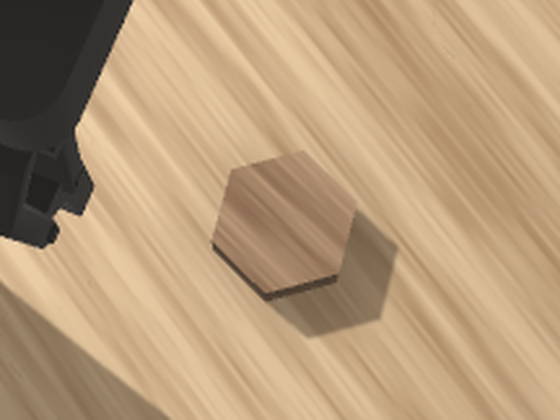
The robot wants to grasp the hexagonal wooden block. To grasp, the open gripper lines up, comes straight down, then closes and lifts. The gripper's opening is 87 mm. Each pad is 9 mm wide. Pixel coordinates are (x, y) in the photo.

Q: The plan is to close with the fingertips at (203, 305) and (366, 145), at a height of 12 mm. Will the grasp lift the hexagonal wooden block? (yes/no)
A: yes
